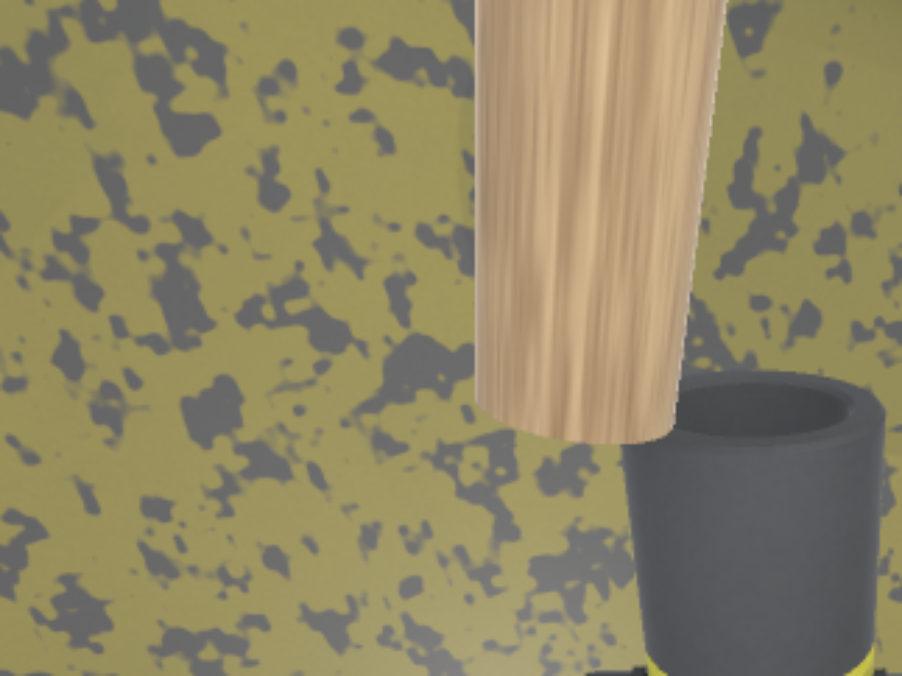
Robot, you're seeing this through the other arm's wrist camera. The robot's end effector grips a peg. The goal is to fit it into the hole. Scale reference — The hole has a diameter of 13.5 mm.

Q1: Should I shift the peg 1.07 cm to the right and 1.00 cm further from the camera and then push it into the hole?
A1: No. Tilt the peg's back end 12 deg to the left, pivoting on its tip. Then make that move, and guide it straight in.
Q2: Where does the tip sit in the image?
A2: (577,407)
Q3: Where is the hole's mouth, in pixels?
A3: (752,403)
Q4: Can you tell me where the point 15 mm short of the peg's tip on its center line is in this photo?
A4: (598,94)
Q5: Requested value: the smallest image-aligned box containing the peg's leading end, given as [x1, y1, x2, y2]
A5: [474, 375, 673, 444]
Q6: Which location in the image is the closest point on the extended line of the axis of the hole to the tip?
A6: (751,357)
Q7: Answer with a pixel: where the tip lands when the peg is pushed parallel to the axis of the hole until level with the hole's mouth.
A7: (585,461)
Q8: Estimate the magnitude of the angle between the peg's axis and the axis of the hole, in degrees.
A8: 12 deg
